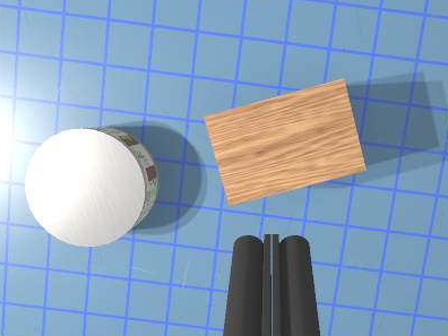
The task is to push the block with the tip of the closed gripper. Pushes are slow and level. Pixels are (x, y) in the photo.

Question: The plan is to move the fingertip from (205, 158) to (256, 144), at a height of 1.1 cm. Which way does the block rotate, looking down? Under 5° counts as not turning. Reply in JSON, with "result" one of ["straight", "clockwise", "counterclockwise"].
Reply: {"result": "straight"}
